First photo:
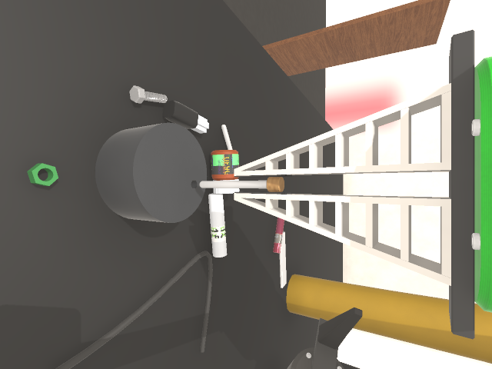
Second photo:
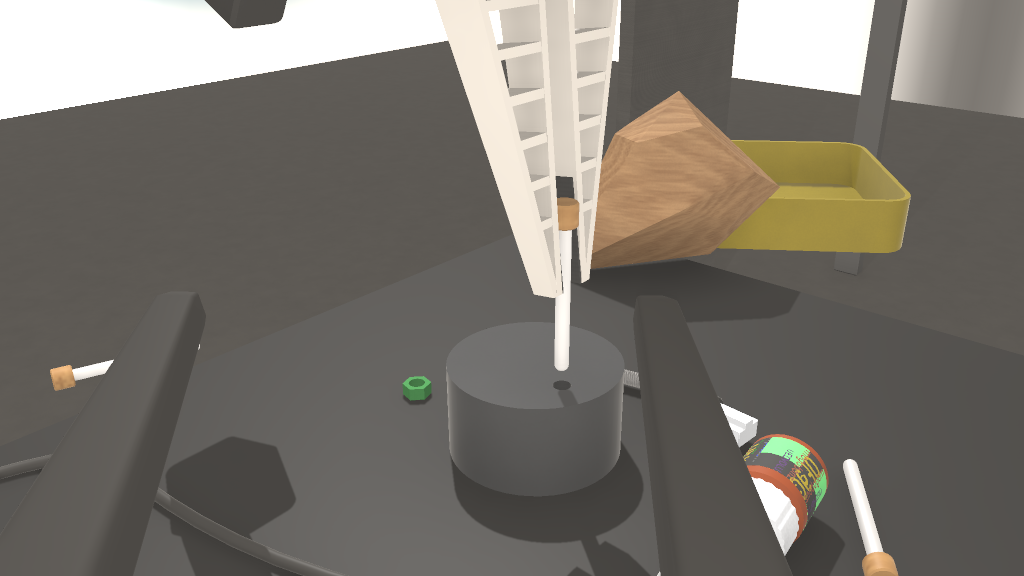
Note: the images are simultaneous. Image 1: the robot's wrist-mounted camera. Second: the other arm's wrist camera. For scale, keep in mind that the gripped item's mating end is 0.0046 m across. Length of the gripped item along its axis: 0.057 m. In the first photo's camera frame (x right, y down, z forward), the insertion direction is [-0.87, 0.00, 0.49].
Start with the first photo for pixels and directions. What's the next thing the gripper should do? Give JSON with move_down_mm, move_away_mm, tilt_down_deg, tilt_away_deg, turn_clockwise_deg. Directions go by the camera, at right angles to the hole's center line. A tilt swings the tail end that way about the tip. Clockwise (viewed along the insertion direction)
{"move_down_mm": 0.0, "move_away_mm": 0.3, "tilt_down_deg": 0, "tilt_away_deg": 0, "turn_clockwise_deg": 0}
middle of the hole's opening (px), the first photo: (194, 184)
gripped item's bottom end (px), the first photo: (200, 184)
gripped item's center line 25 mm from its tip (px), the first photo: (232, 184)
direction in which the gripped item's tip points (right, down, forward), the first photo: [-0.87, 0.00, 0.49]
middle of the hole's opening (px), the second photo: (561, 385)
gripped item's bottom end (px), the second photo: (561, 370)
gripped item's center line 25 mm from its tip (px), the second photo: (562, 299)
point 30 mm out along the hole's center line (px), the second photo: (563, 301)
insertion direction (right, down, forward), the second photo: [0.01, 0.91, 0.41]
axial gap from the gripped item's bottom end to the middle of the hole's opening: 0.55 cm
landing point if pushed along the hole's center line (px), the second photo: (561, 385)
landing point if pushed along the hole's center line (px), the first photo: (193, 184)
